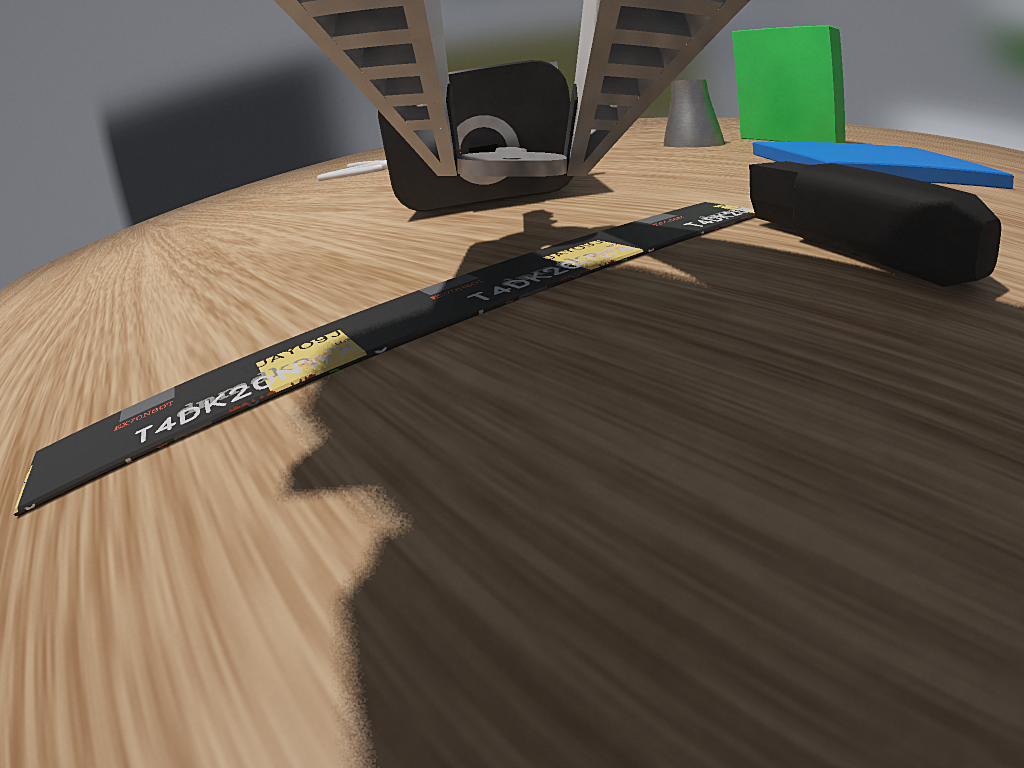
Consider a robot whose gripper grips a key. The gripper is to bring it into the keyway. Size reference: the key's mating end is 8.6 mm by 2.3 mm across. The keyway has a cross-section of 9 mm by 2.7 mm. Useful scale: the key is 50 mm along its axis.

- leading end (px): (512, 151)
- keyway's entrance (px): (483, 150)
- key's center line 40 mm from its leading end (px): (512, 164)
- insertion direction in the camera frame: [-0.01, -0.48, 0.88]
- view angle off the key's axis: 4 degrees
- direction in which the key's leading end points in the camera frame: [0.00, -0.48, 0.88]
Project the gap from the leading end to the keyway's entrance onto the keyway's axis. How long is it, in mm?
Hard to tell from nearly end-on: probably 0 to 18 mm. A look from the side would settle it.
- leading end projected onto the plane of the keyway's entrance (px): (511, 148)
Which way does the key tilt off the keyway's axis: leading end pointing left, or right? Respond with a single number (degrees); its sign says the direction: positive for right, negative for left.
1
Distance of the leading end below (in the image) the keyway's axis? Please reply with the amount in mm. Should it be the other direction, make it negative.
0
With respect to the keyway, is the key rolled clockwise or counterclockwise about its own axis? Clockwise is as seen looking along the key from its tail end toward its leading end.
clockwise
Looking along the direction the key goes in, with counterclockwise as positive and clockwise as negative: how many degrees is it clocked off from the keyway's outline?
-8°
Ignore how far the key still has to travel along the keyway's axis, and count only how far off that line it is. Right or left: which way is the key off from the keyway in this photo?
It's off to the right.
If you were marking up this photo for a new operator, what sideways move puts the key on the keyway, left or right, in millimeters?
Left, 9 mm
